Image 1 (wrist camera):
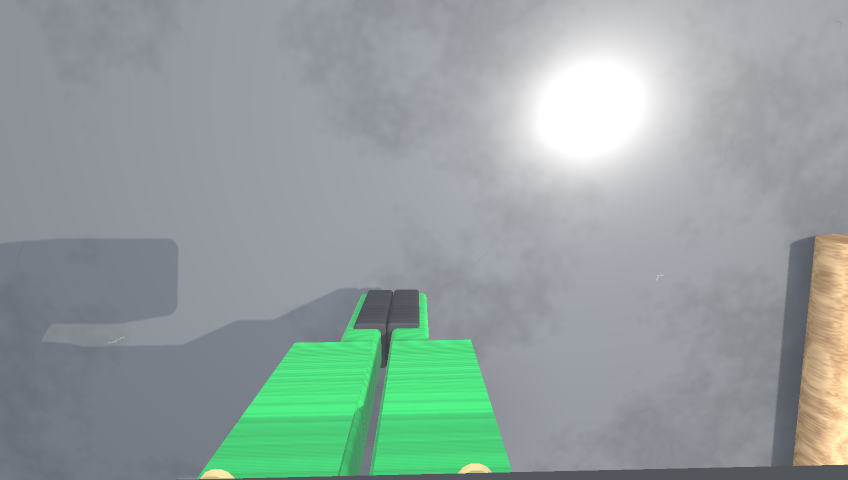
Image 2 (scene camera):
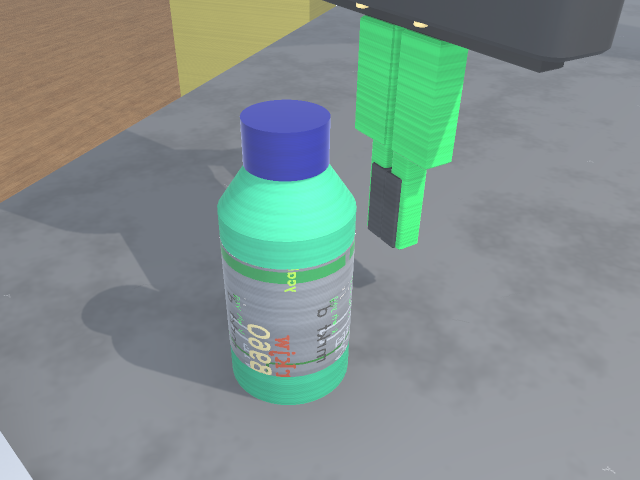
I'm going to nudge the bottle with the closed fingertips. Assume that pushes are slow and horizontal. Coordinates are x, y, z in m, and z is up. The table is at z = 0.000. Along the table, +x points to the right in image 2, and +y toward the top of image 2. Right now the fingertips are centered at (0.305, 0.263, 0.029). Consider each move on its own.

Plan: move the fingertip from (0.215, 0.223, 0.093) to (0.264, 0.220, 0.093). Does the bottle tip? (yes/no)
yes

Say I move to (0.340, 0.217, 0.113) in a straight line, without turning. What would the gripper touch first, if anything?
Nothing
